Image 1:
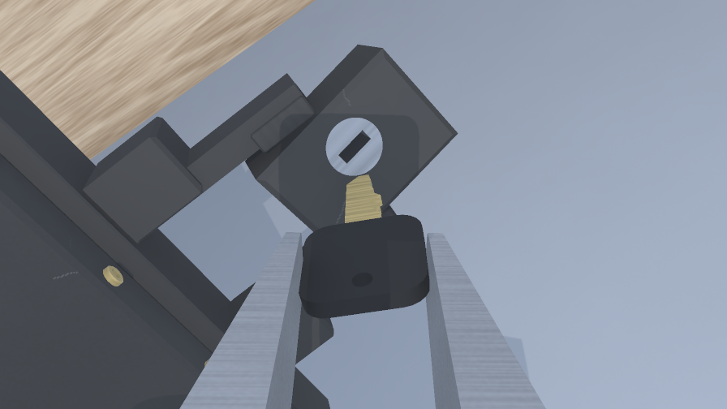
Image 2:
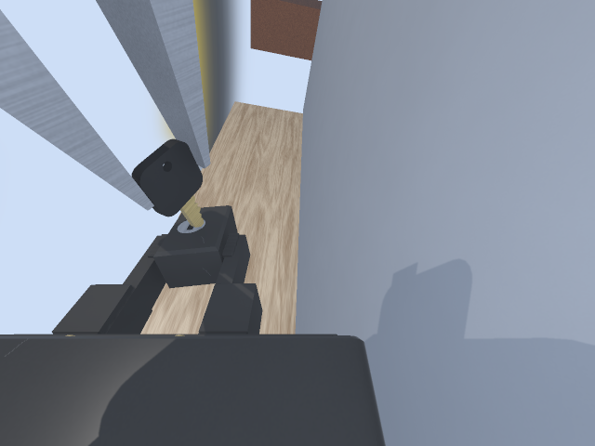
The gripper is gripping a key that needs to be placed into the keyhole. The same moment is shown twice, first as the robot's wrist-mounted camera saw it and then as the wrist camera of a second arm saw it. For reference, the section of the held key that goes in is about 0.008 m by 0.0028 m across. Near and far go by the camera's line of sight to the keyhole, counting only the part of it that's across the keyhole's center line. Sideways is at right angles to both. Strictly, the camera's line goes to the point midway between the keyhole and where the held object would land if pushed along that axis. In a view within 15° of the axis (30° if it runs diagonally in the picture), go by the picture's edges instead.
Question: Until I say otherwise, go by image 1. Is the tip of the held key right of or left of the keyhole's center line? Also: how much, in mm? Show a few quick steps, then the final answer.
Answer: Tip at (364, 180), keyhole at (354, 146)
Gap along the axis ≈ 3.1 mm
Pushed straight in, it lands at (360, 177)
Its miss has a component of 6.2 px right
Scale that way ≈ 4.04 px/mm
Offset = 6.2 / 4.04 = 1.5 mm
Final answer: Right, 1.5 mm

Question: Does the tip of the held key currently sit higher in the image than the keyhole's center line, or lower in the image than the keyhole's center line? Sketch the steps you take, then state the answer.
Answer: Tip at (364, 180), keyhole at (354, 146)
Gap along the axis ≈ 3.1 mm
Pushed straight in, it lands at (360, 177)
Its miss has a component of 30.9 px down in the image
Scale that way ≈ 4.11 px/mm
Offset = 30.9 / 4.11 = 7.5 mm
Final answer: Lower

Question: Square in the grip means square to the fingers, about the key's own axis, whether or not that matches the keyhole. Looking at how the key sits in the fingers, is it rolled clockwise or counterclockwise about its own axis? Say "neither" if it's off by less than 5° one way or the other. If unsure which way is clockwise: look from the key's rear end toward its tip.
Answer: Counterclockwise

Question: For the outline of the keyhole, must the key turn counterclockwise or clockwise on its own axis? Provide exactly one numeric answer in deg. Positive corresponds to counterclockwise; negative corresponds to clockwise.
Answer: 30

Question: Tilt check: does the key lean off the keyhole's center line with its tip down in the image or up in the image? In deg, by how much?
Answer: Up, 17°
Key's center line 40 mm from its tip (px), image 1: (364, 291)
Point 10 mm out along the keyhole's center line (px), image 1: (367, 155)
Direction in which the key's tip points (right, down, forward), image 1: [0.00, -0.54, 0.84]
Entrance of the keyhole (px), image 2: (191, 225)
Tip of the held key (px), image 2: (200, 223)
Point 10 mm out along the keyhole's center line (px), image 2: (185, 209)
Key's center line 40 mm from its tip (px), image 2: (162, 162)
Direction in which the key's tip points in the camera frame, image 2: [-0.01, 0.55, 0.84]
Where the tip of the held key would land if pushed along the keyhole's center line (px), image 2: (202, 228)

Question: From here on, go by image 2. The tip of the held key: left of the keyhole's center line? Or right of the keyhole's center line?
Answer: Right
